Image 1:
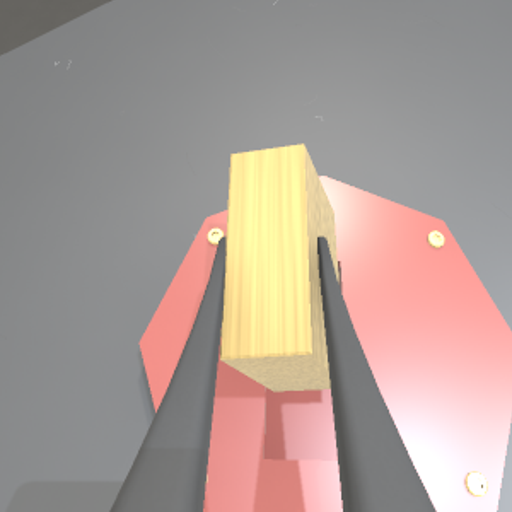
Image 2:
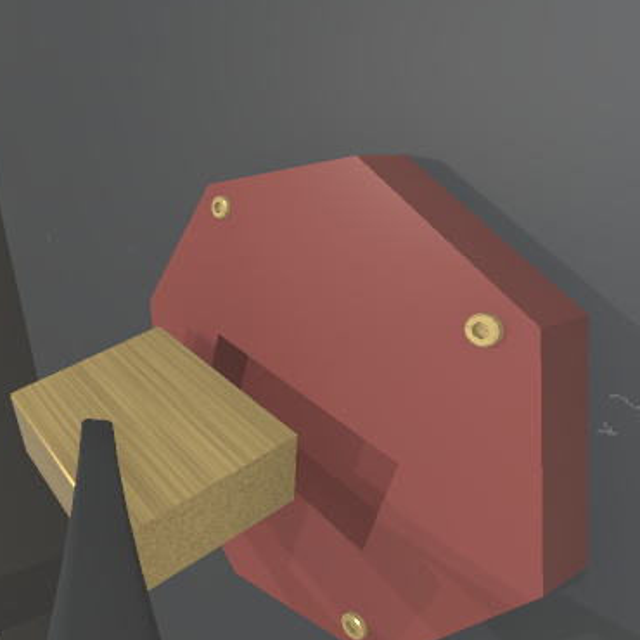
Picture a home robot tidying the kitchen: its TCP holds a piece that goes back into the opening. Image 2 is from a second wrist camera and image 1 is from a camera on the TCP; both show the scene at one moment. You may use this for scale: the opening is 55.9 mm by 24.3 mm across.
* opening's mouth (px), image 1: (305, 350)
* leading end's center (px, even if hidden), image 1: (306, 295)
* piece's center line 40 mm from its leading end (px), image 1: (272, 249)
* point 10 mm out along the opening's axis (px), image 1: (307, 343)
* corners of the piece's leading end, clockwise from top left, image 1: (275, 221), (333, 214), (344, 386), (276, 389)
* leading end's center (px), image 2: (221, 403)
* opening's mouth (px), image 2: (282, 430)
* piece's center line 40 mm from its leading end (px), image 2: (84, 476)
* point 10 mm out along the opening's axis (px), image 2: (251, 440)
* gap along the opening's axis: 7 mm
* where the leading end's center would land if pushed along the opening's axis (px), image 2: (243, 397)
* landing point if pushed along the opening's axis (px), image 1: (305, 302)
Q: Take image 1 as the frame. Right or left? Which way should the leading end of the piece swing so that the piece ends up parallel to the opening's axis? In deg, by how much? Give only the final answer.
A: left, 15.4°
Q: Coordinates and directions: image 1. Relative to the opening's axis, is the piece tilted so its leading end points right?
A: yes
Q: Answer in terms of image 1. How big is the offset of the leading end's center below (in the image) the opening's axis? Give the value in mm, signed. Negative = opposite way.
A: -14
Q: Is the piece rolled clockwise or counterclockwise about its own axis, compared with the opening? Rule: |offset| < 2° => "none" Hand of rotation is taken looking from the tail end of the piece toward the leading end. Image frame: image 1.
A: none
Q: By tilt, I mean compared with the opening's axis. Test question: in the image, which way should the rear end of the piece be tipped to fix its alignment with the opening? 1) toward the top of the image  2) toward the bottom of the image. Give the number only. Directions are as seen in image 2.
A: 1
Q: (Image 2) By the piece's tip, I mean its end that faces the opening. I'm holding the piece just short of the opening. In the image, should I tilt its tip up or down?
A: Down
